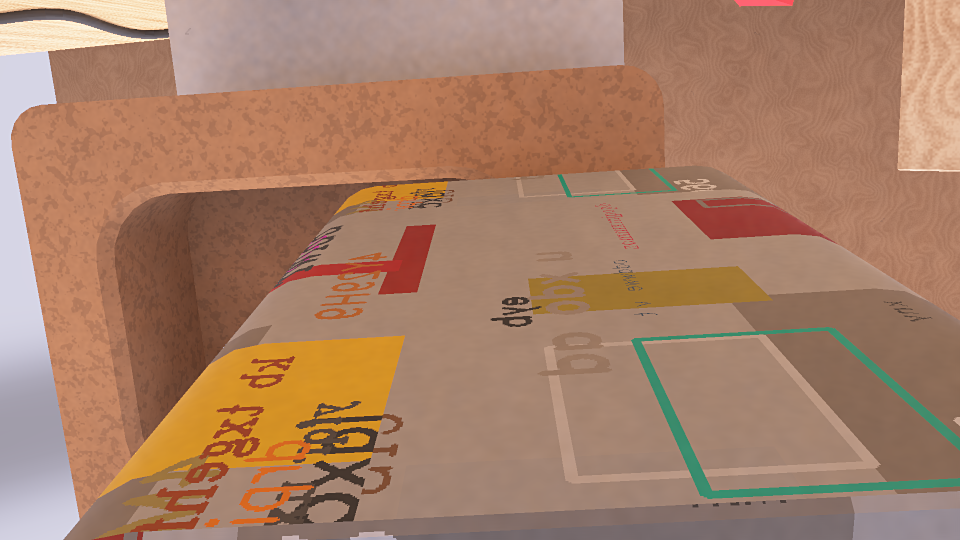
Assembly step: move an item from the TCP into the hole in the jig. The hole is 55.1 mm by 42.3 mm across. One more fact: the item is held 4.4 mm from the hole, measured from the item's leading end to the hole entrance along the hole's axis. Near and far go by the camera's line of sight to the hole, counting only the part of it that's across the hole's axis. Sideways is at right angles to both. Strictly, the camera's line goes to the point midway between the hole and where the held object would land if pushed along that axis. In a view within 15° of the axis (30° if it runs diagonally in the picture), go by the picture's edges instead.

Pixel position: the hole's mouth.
x=321, y=347
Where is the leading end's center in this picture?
x=541, y=319
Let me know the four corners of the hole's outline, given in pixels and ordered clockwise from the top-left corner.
x=97, y=198, x=522, y=174, x=538, y=491, x=146, y=498
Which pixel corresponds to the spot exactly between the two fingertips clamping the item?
x=588, y=497
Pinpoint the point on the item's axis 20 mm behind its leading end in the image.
x=553, y=390
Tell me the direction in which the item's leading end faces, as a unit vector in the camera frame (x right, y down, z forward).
[0.02, -0.30, 0.95]
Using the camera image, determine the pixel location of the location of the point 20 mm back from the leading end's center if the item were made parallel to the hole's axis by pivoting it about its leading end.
x=540, y=373
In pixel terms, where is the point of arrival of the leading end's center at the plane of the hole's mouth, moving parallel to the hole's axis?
x=541, y=310
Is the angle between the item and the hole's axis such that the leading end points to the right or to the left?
Left
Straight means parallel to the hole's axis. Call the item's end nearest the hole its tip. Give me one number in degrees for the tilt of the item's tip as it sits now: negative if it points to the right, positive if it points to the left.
+6°
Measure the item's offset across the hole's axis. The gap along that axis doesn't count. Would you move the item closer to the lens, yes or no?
No
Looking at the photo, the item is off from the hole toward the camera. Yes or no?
Yes
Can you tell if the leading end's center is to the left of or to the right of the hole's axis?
Right
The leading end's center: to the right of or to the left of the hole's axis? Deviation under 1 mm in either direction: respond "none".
Right
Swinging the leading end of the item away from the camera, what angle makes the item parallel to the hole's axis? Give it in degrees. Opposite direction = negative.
+3
